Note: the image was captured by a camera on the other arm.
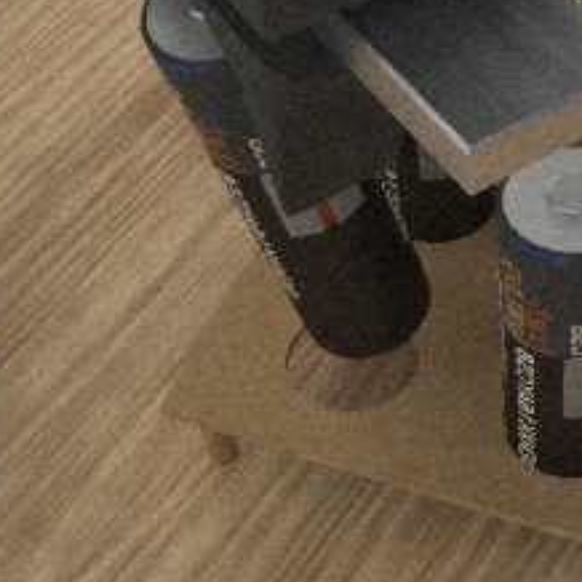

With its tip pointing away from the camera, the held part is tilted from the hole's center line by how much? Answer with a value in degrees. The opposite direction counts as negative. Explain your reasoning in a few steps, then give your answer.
If it were straight, the held part would be seen about 40° from end-on
It's seen about 36° from end-on
Its back end leans 40 - 36 = 4° closer to the camera, so its tip points farther from the camera
So: 4
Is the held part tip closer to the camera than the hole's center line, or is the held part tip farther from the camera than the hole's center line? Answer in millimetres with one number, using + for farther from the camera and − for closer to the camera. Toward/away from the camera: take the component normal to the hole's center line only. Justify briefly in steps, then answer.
Tip at [367, 303], hole at [352, 357]
Gap along the axis ≈ 10.6 mm
Pushed straight in, it lands at [373, 343]
Its miss has a component of 9.7 px farther from the camera
Scale that way ≈ 4.77 px/mm
Offset = 9.7 / 4.77 = 2.0 mm
So: 2.0
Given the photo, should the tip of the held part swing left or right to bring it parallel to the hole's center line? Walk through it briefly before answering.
Tip at [367, 303]
20 mm back along its center line: [333, 232]
If it were straight, that would be at [354, 219]
The difference has a component of 23.5 px left
At about 6.68 px/mm, that's 23.5 / 6.68 = 3.5 mm
Its back end leans asin(3.5 / 20) = 10° that way, so its tip points right
So: left
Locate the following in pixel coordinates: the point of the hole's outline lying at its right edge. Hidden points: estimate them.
[418, 346]
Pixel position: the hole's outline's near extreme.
[361, 410]
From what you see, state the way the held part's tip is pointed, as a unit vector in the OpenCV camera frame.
[0.20, 0.53, 0.82]
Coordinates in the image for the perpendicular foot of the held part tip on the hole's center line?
[345, 317]
